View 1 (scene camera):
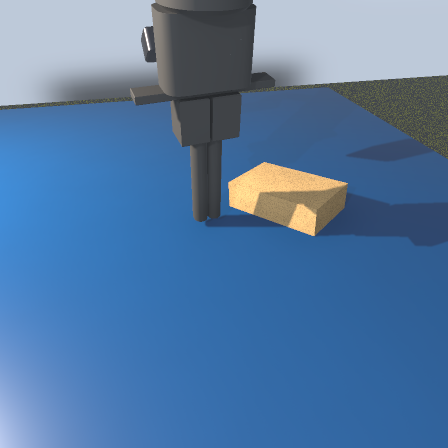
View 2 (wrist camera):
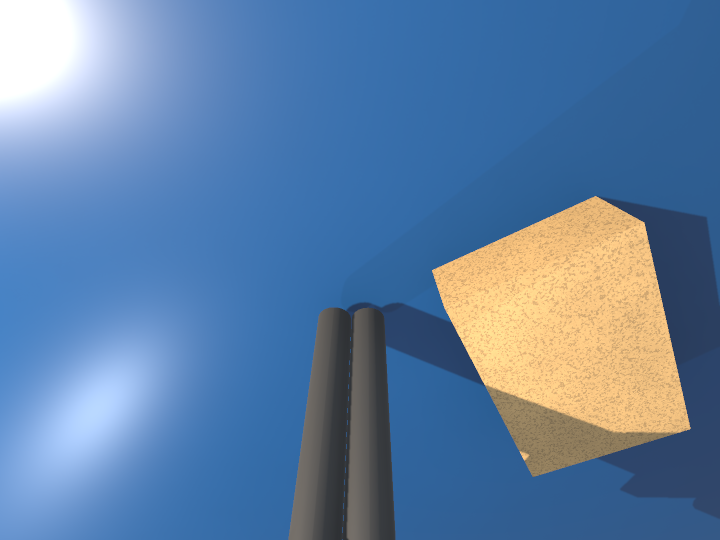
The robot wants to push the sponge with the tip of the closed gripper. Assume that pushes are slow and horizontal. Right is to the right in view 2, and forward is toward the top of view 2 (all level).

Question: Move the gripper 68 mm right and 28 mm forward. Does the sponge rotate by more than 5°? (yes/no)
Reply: yes

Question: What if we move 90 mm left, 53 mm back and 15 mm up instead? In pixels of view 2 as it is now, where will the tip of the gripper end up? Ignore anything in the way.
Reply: [144, 439]

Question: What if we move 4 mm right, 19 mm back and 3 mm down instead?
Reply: [361, 354]

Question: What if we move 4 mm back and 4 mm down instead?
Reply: [352, 323]

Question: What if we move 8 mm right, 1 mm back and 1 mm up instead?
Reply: [370, 325]

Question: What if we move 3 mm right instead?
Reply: [358, 320]
